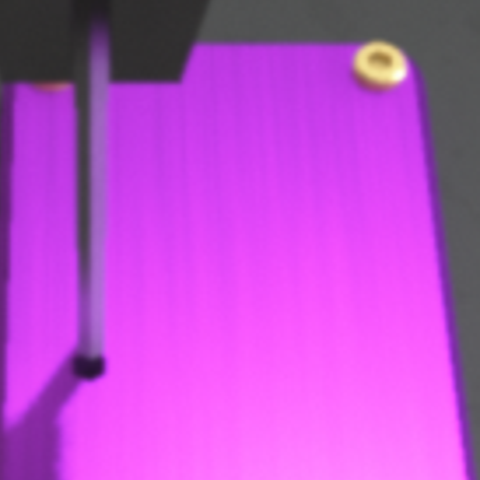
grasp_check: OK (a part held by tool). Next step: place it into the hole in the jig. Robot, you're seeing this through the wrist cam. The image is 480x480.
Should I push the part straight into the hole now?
Not yet. Move the part 2 mm toward the camera. Then push it straight in.
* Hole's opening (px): (89, 366)
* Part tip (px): (90, 346)
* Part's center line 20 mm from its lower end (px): (91, 225)
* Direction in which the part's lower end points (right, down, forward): [0.00, 0.52, 0.86]
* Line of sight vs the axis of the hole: 31.3°
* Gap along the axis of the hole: 0 mm
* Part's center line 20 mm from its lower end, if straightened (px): (91, 228)
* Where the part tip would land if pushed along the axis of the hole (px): (90, 347)
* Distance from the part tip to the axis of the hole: 2 mm
